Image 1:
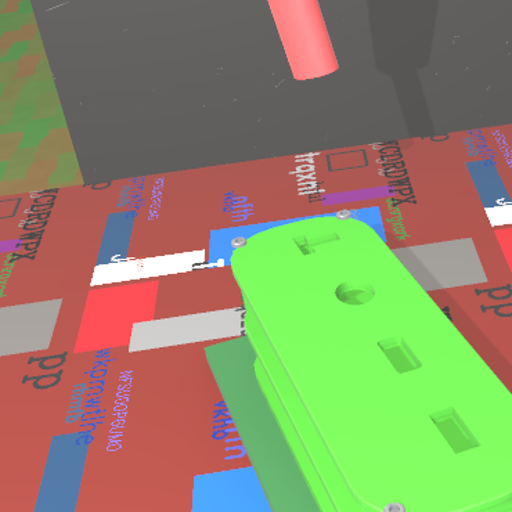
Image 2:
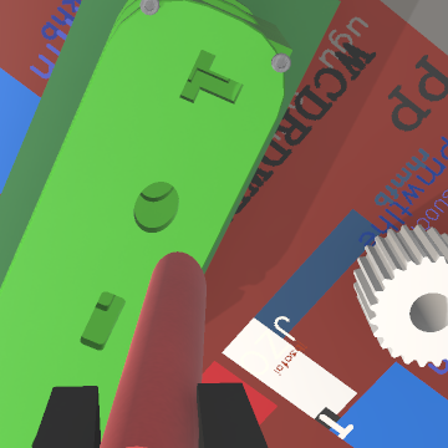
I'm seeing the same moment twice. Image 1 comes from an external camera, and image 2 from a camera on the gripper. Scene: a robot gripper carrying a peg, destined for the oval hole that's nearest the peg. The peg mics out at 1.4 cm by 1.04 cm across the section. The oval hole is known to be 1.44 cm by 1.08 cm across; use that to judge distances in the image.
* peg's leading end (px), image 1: (316, 72)
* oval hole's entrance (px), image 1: (355, 292)
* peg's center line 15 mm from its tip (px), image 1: (297, 14)
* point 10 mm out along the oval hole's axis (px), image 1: (350, 261)
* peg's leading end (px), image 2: (178, 289)
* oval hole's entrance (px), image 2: (156, 207)
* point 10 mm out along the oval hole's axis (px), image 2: (155, 222)
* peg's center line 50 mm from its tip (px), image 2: (159, 394)
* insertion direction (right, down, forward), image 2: [0.03, -0.26, 0.96]
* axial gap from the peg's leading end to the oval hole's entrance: 61.1 mm
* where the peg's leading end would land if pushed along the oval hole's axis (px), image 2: (175, 177)
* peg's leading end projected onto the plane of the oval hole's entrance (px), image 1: (348, 276)

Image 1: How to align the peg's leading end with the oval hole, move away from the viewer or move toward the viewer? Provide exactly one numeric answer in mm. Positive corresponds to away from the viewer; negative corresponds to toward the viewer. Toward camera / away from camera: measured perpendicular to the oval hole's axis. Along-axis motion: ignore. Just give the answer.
-9.3

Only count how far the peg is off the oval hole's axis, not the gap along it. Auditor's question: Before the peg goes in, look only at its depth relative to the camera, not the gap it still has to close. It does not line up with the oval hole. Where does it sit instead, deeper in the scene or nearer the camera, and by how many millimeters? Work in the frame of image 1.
Deeper in the scene, 9.3 mm

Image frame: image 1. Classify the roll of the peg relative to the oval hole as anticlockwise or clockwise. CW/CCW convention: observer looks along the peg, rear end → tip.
anticlockwise

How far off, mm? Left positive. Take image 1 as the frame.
1.3 mm

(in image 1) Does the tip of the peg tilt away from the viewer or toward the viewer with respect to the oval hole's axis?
toward

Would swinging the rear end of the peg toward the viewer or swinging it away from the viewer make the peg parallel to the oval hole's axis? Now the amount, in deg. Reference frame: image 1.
toward, 6.9°

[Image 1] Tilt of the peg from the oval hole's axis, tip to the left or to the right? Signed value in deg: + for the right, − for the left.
+9.7

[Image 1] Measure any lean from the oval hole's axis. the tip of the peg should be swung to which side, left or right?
left

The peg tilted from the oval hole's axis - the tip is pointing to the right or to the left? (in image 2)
right

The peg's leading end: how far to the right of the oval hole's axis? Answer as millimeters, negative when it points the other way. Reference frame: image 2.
+4.7

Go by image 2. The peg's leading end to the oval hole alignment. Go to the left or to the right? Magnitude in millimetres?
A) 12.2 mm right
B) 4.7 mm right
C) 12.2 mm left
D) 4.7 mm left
D
